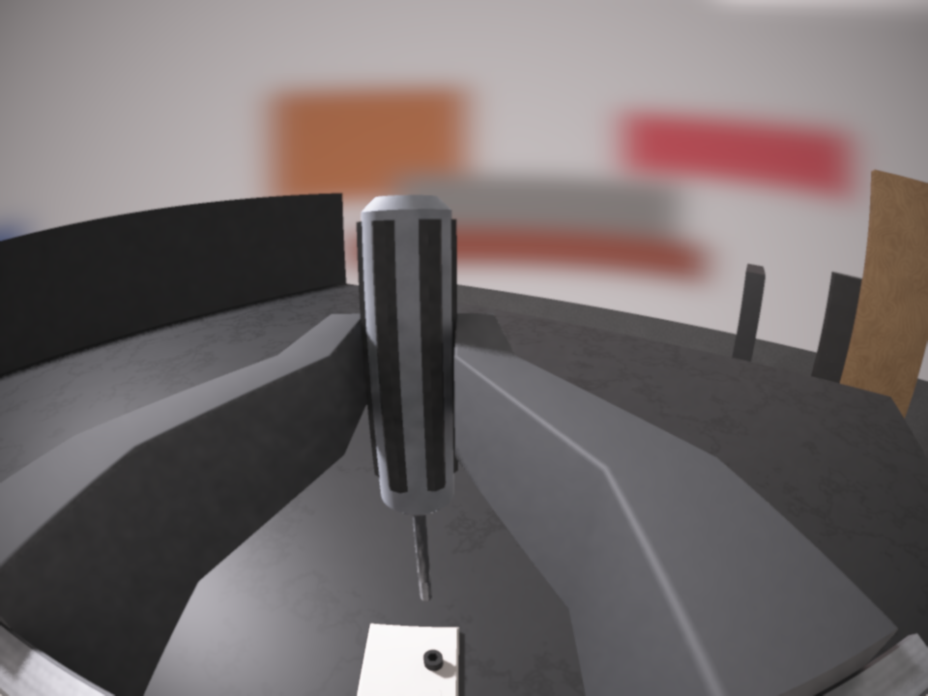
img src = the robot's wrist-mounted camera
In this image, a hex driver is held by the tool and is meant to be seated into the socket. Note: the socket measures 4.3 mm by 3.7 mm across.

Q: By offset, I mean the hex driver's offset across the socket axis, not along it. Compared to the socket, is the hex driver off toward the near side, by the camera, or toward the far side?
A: Toward the far side, 3 mm.
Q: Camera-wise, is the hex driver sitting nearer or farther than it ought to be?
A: farther
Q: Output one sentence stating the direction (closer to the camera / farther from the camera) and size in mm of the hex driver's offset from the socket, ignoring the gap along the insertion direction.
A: The hex driver is 3 mm farther from the camera.
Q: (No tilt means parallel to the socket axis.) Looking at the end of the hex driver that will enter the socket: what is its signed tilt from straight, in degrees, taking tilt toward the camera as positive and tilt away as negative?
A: 2°
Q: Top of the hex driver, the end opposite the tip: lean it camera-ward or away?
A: Camera-ward
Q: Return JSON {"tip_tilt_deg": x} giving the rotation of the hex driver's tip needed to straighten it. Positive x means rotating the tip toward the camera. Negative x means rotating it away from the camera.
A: {"tip_tilt_deg": -2}
